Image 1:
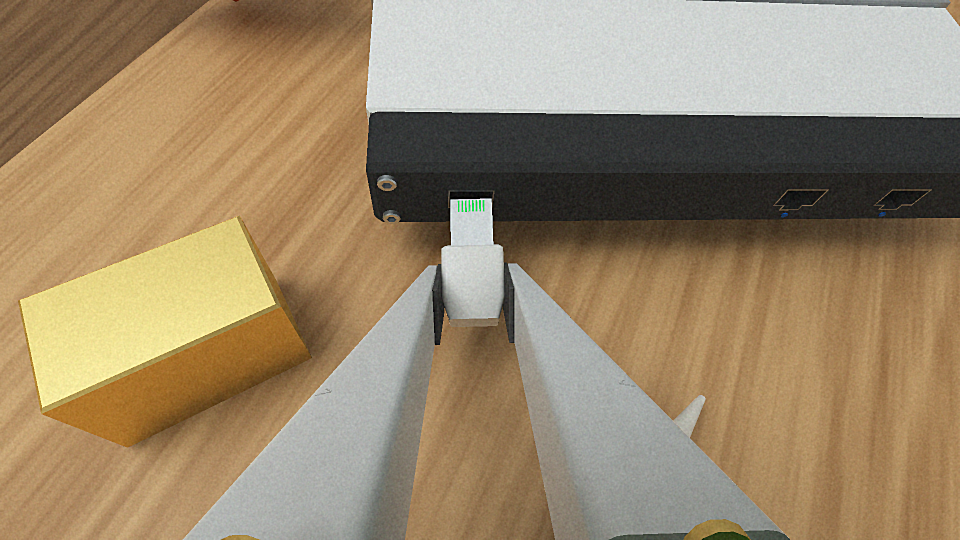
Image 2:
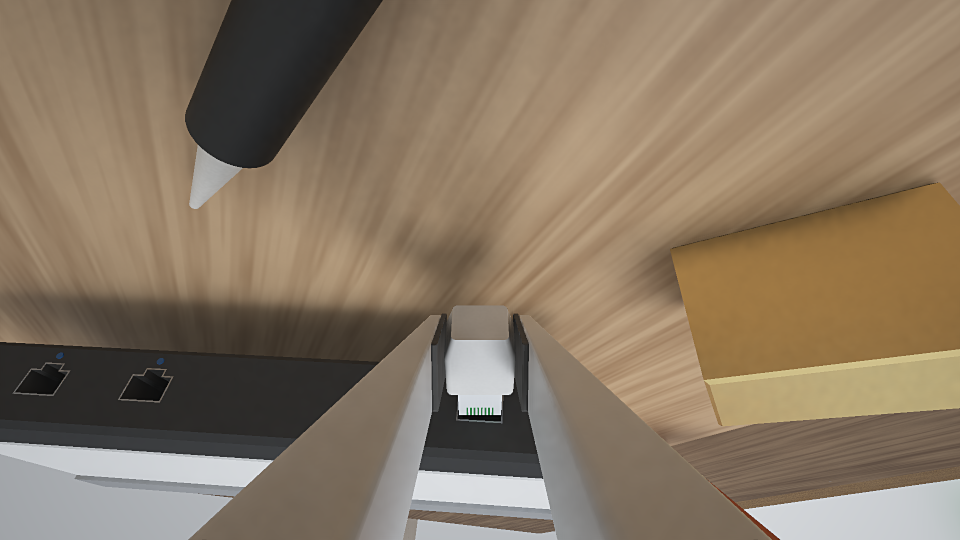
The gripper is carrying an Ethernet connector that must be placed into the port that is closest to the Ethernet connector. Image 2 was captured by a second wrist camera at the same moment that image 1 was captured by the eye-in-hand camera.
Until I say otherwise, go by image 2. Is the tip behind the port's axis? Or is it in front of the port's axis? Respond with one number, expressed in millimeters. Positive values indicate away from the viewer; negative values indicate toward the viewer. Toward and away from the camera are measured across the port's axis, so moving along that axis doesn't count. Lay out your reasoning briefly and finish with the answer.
Image 2: tip at x=479, y=404, port at x=480, y=407
Image 1: tip at x=471, y=203, port at x=470, y=199
Let g be the gap along the axis, d the offset away from image 2's camera, and s the offset to the right in image 2
s ≈ 0.0 mm
In image 2 it looks 0.7 mm out along the axis: 0.32 g + 0.95 d = 0.7
In image 1 it looks 1.2 mm out along the axis: 0.8 g + 0.61 d + 0.03 s = 1.2
Solving: g = 1.3 mm, d = 0.3 mm
Final answer: 0.3
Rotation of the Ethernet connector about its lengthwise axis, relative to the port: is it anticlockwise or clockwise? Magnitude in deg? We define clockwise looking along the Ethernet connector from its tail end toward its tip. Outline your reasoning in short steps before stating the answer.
Across its tip, its midline runs from x=459, y=404 to x=500, y=404
Matched to the port, that would run from x=459, y=403 to x=500, y=406
So it's rolled about 4° anticlockwise
Final answer: 4 deg anticlockwise
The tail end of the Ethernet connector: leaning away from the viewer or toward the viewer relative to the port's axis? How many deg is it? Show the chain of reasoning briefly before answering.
If it were straight, the Ethernet connector would be seen about 19° from end-on
It's seen about 31° from end-on
Its tail end leans 31 - 19 = 12° away from the viewer, so its tip points toward the viewer
Final answer: 12 deg away
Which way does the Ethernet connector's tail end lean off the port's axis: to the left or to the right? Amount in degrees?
2 deg right
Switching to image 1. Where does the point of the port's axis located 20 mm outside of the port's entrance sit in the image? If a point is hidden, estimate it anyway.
x=474, y=258
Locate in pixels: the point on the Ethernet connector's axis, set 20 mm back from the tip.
x=472, y=269
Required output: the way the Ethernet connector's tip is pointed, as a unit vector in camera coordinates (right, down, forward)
[-0.03, -0.96, 0.29]
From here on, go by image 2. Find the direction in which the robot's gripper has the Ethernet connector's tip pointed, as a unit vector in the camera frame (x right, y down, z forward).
[0.00, 0.76, 0.66]
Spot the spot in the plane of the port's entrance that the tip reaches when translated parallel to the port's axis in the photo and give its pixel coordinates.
x=480, y=406
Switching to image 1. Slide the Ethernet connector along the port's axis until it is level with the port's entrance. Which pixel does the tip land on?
x=470, y=199
